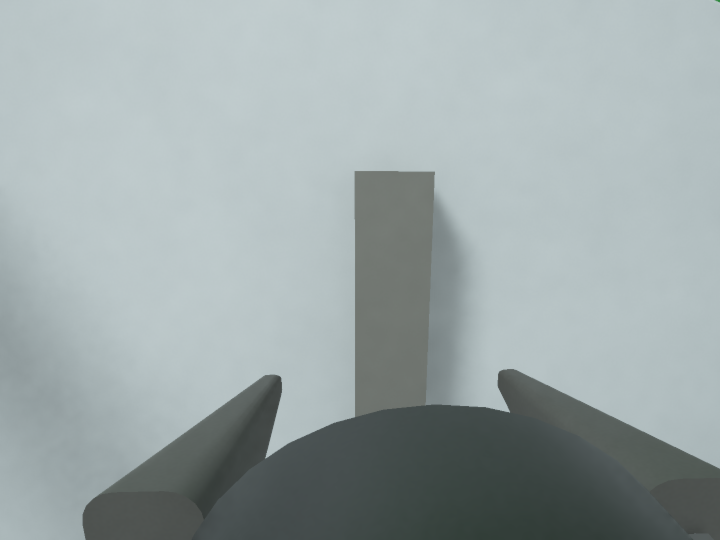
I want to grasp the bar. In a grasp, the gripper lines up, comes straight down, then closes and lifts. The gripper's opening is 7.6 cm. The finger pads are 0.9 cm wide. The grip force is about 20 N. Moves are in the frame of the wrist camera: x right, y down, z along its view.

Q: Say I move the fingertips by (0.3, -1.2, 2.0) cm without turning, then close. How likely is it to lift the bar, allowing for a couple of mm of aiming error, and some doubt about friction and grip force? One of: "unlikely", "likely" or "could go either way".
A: could go either way
